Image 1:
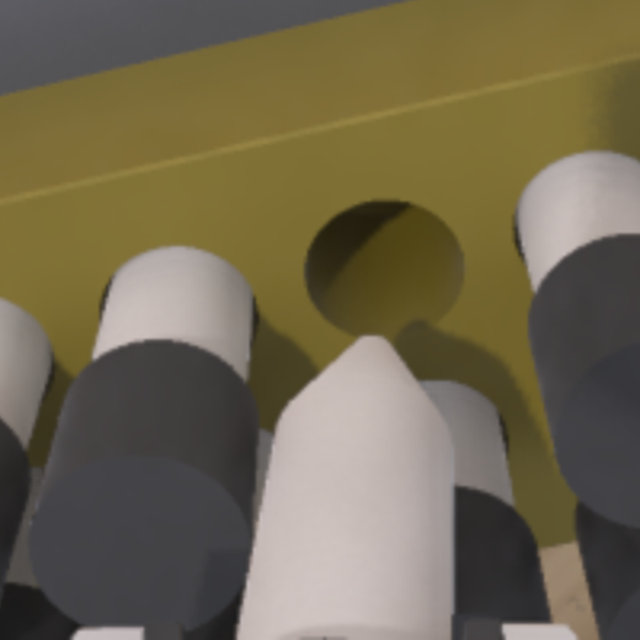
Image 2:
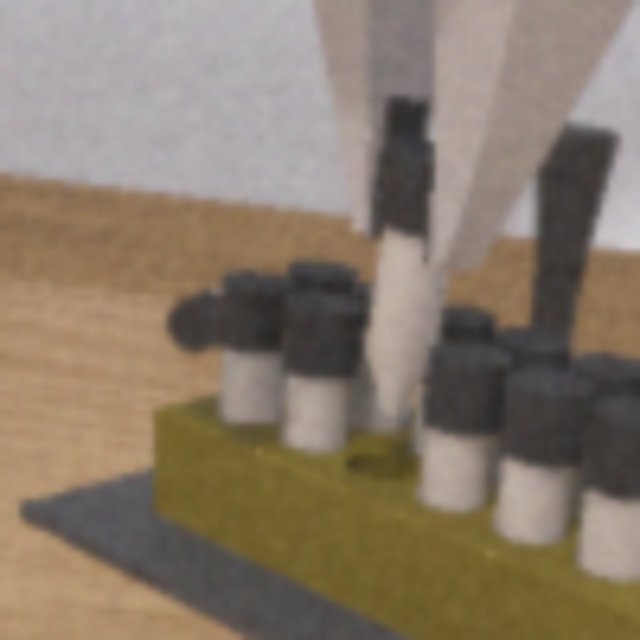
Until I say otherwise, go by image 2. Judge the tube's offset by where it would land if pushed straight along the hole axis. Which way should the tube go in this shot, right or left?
It should go left.

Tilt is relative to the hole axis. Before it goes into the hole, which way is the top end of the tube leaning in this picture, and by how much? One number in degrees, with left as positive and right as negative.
-3°

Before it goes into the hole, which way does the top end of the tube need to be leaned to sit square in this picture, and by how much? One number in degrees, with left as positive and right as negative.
3°

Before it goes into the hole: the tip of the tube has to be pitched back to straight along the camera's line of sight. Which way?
Toward the lens

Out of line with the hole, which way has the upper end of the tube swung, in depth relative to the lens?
Toward the lens

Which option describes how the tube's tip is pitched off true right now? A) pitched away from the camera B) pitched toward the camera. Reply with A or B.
A

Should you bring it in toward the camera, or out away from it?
Out away from it

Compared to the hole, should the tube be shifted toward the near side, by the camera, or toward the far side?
Toward the far side, 1 mm.
